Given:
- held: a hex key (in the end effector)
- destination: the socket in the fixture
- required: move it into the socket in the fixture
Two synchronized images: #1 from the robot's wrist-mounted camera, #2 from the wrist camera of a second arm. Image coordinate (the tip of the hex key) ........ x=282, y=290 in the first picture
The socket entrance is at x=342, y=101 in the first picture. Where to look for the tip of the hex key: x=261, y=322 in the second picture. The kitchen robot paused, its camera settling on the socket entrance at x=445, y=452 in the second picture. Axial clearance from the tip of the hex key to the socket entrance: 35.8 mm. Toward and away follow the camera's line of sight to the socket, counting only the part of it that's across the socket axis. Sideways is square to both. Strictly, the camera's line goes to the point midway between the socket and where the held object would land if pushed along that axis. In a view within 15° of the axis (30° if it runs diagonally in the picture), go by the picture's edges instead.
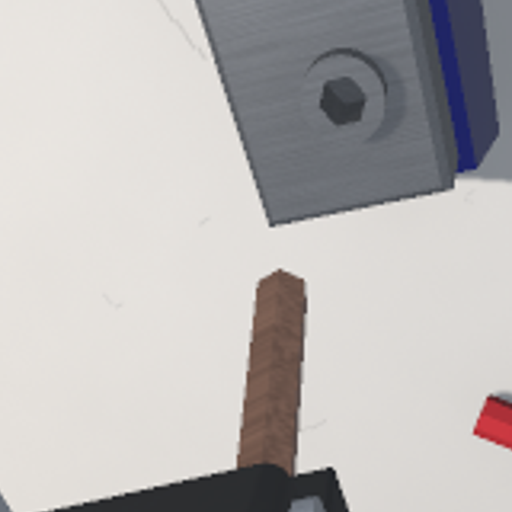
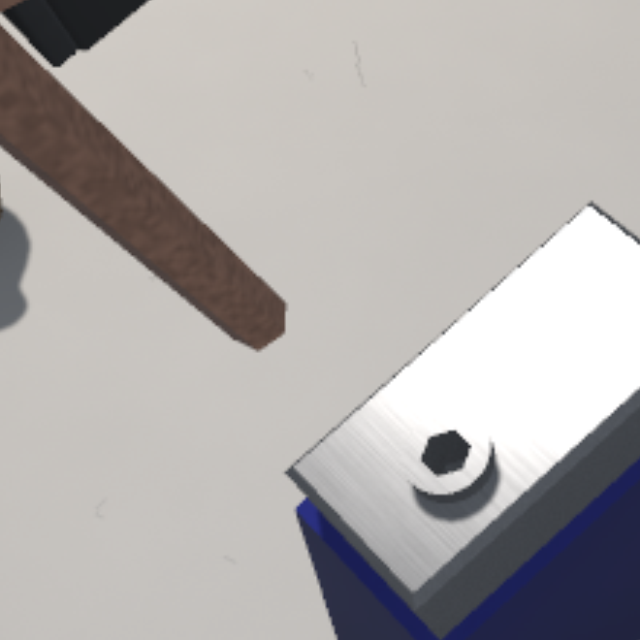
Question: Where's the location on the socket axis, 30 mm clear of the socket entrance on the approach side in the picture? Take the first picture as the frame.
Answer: x=308, y=194
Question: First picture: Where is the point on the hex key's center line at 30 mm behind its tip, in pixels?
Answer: x=267, y=455
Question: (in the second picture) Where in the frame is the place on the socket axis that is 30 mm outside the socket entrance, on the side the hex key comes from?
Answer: x=371, y=326
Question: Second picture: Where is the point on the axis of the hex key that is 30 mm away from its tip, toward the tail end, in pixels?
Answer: x=89, y=168
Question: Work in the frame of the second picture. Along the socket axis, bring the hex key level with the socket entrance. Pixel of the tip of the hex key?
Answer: x=373, y=473
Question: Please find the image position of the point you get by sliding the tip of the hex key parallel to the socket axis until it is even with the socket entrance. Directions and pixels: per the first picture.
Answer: x=325, y=170
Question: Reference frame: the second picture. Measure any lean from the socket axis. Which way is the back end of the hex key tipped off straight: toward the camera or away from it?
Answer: The back end is tipped toward the camera.
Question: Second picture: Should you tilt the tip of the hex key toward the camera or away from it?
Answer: toward
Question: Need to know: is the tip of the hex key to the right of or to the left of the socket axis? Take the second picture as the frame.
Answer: Left
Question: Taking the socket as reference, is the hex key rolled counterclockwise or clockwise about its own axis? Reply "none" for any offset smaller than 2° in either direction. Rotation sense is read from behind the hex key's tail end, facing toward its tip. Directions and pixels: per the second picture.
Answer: Counterclockwise
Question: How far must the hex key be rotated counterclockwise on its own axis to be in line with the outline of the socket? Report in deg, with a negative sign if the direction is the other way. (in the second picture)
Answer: -17
